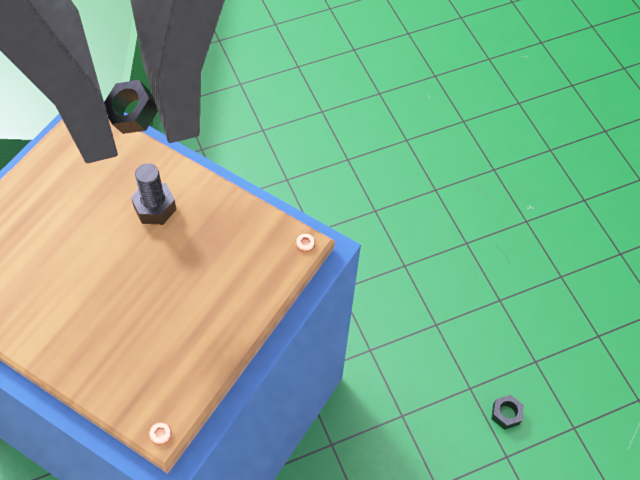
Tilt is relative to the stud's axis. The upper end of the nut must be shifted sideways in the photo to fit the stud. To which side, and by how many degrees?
Right, 22°
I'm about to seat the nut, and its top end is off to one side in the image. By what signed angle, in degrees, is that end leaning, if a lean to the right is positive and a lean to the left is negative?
-22°
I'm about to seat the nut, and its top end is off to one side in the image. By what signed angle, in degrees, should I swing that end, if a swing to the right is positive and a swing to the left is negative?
22°
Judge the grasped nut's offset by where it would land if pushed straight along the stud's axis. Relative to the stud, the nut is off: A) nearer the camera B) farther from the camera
A
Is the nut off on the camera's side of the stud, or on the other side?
the camera's side
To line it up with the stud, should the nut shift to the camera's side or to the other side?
the other side
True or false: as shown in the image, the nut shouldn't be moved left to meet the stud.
False
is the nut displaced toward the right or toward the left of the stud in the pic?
toward the right
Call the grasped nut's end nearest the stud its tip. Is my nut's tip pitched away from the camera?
Yes.
